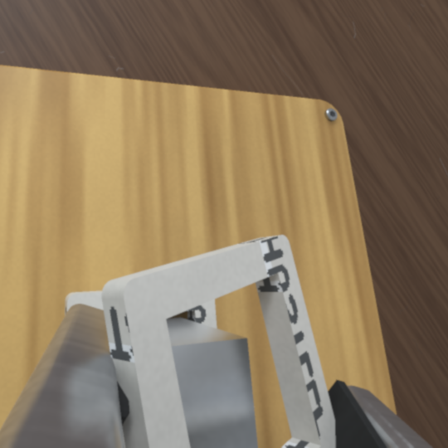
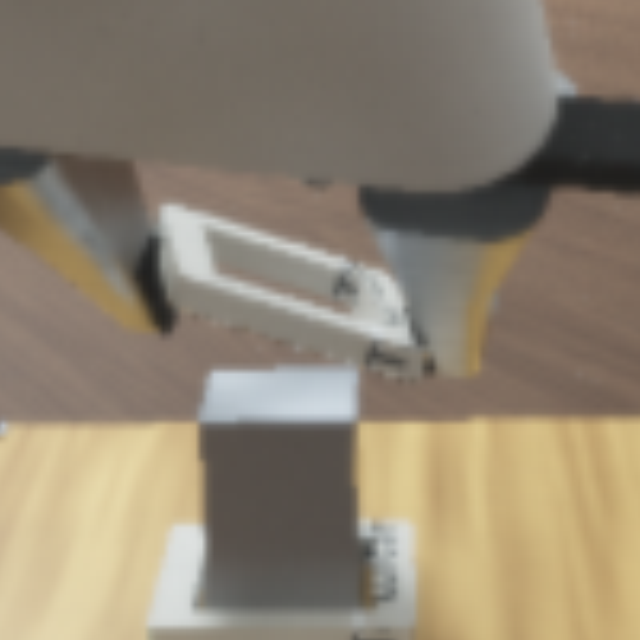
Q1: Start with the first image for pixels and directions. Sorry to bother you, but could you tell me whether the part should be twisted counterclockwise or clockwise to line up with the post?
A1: Clockwise

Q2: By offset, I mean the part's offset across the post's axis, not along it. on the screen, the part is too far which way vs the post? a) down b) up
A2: b

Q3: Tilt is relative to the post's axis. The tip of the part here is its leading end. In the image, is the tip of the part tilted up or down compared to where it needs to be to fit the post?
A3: down

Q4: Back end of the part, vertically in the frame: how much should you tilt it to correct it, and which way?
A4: 3.2°, down

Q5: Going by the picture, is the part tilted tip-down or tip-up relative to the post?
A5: tip-down

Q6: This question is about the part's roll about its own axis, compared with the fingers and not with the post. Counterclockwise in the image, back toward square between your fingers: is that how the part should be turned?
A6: No

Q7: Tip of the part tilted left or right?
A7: Left

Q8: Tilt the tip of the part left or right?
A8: Right

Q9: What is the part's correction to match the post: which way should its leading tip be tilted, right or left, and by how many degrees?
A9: Right, 21.6 degrees
